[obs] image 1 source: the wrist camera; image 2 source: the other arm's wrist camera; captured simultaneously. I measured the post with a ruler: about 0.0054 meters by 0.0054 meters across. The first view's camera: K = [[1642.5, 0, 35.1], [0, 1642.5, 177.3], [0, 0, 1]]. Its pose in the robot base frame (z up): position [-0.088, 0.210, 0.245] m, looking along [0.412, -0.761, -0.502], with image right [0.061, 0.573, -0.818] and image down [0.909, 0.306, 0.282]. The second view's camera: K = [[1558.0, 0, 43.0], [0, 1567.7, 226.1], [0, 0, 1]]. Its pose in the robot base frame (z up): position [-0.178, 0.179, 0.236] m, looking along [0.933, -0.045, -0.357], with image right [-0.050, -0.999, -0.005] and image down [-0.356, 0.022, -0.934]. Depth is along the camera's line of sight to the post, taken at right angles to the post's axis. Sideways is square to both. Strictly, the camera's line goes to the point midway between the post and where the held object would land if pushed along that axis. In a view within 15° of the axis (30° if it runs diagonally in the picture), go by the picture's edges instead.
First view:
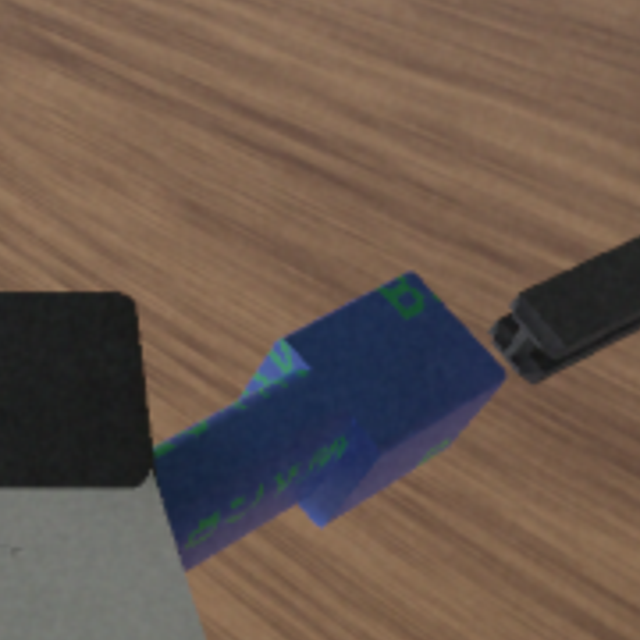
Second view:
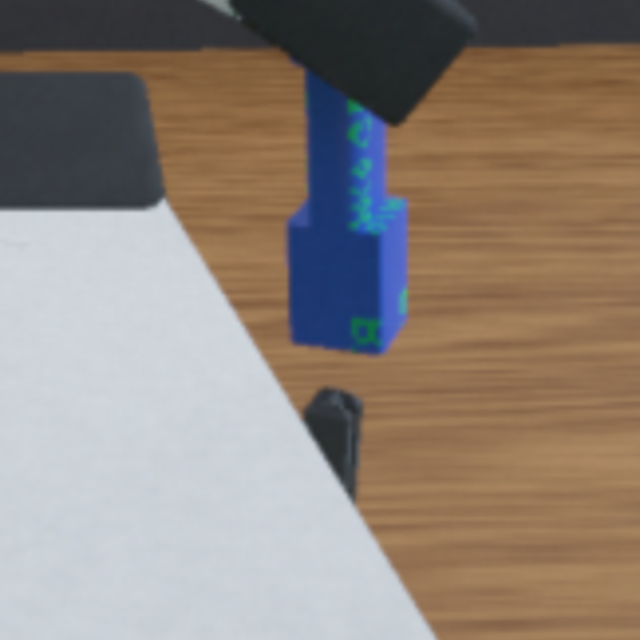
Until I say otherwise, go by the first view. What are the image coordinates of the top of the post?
[516, 344]
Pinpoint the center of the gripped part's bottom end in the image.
[429, 359]
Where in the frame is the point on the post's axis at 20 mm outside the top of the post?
[326, 438]
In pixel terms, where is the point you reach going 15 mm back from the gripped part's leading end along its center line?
[291, 439]
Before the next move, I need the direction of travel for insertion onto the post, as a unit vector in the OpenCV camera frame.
[0.82, -0.28, 0.50]
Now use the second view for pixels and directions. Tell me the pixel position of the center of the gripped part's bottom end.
[349, 331]
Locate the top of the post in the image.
[333, 396]
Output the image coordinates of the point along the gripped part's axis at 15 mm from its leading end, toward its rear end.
[347, 202]
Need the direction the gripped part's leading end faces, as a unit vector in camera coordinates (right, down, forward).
[0.09, 0.93, 0.36]
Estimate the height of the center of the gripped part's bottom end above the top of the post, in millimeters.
8.8
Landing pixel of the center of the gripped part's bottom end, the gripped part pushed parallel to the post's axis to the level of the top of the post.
[344, 403]
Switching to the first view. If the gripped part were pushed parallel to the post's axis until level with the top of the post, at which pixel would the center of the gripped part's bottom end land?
[509, 320]
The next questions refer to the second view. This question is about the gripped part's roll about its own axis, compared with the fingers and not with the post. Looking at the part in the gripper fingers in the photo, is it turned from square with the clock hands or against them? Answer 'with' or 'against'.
with
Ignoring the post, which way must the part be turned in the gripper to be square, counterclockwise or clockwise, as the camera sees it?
It must be turned counterclockwise in the gripper.
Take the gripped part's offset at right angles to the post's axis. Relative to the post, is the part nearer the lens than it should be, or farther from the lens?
Nearer
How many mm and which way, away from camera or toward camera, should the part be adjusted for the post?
1.5 mm away from the camera.
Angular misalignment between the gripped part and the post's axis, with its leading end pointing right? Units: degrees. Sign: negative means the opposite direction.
4
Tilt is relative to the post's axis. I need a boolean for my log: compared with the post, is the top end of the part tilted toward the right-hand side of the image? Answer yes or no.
no
